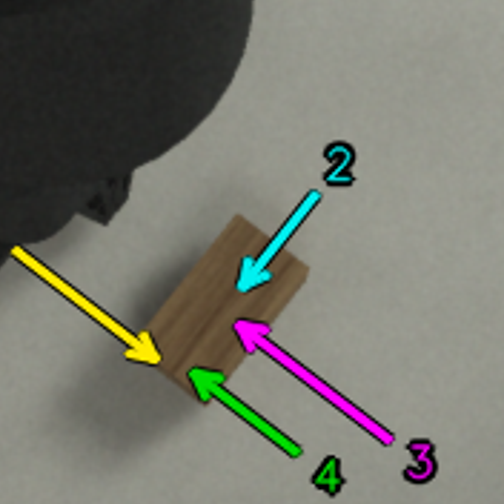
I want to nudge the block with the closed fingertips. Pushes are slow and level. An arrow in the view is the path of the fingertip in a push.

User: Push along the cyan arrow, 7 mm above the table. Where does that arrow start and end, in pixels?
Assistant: From (314, 195) to (243, 285)

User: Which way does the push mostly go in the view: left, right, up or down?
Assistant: down

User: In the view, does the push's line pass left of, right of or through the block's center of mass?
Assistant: Through it

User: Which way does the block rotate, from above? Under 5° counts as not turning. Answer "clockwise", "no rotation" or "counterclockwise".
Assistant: no rotation
